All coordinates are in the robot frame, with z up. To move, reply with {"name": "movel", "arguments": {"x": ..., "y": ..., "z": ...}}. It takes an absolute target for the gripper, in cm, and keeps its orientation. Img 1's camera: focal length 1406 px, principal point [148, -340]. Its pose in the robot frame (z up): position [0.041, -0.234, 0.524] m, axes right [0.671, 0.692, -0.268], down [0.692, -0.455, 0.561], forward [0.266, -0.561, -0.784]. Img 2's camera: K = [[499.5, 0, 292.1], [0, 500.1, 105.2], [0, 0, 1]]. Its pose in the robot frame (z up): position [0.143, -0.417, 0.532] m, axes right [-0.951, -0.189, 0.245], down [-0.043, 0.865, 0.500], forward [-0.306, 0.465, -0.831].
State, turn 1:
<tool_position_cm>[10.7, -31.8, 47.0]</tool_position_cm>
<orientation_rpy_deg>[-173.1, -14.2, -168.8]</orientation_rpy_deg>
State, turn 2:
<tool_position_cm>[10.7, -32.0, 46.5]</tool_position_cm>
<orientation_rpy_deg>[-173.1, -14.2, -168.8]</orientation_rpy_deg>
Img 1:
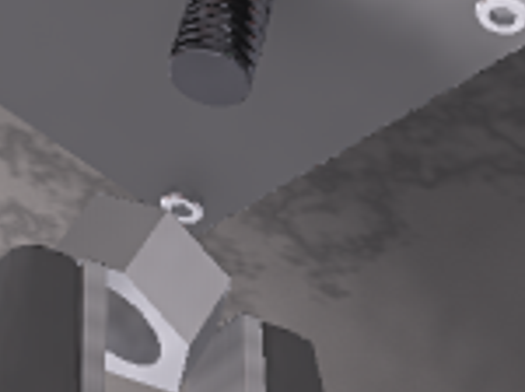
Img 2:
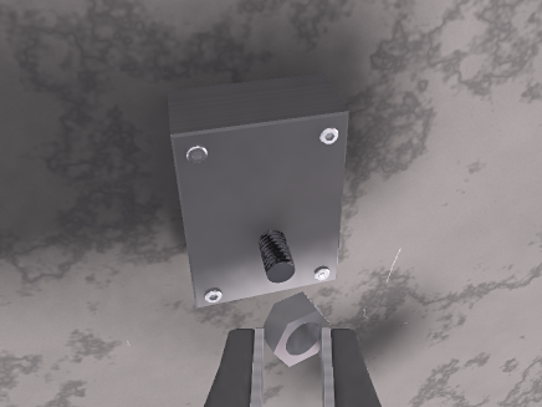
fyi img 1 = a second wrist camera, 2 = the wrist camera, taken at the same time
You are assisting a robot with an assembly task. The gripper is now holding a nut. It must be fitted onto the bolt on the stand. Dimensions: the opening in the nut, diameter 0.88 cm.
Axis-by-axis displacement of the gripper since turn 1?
[0.0, -0.2, -0.5]
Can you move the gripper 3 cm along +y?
{"name": "movel", "arguments": {"x": 10.7, "y": -29.0, "z": 46.5}}
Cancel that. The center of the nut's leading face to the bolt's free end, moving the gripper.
{"name": "movel", "arguments": {"x": 10.5, "y": -31.7, "z": 44.9}}
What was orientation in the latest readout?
[-173.1, -14.2, -168.8]
